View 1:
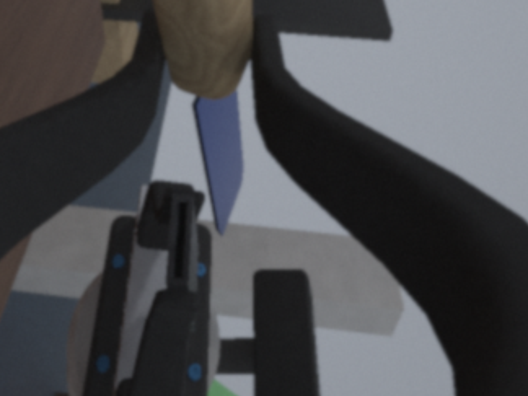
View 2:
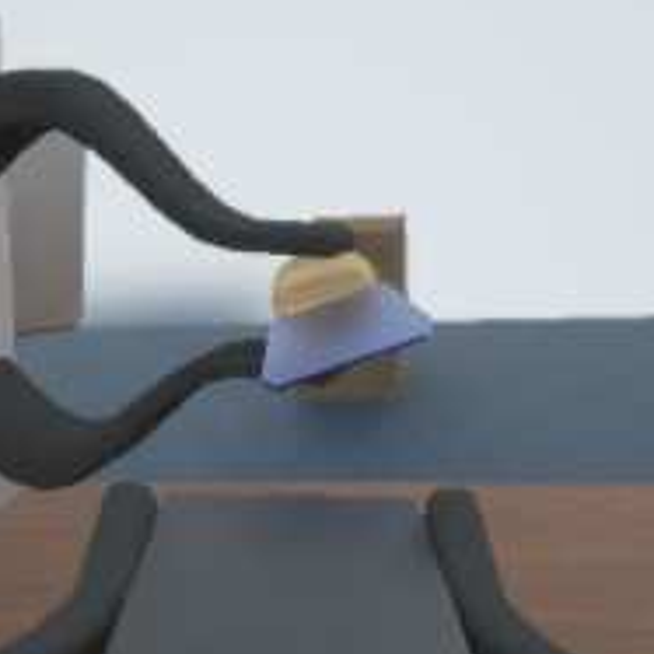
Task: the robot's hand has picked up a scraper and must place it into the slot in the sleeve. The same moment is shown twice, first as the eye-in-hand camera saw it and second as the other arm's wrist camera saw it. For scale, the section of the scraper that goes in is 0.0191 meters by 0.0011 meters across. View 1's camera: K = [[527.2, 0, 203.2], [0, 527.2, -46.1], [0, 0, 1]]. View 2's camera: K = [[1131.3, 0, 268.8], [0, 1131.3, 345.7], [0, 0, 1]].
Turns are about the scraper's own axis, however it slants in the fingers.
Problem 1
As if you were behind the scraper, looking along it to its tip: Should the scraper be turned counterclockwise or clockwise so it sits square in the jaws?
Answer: counterclockwise
